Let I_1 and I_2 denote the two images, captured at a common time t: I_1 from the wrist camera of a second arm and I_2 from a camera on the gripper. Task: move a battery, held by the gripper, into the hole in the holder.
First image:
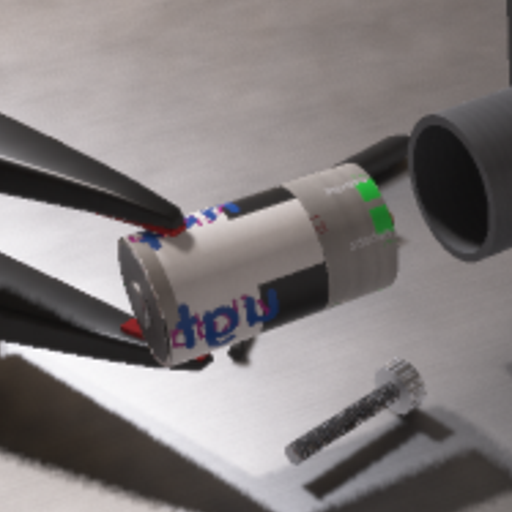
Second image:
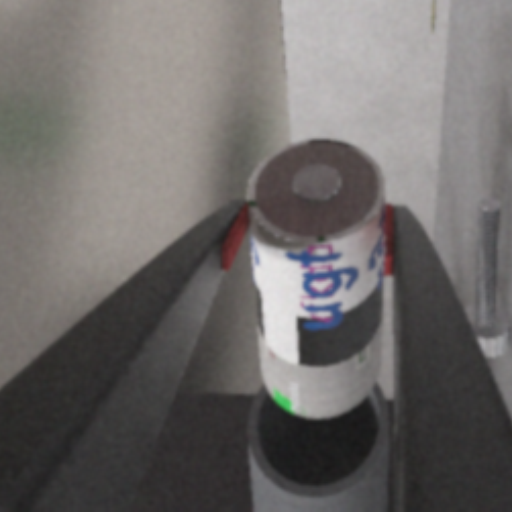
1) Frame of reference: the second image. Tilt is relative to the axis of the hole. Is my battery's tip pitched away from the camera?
Yes.

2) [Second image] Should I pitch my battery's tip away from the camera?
No.

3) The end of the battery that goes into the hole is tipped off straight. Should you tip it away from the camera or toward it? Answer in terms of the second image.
toward

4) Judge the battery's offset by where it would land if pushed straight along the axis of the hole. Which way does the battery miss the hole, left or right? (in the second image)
right
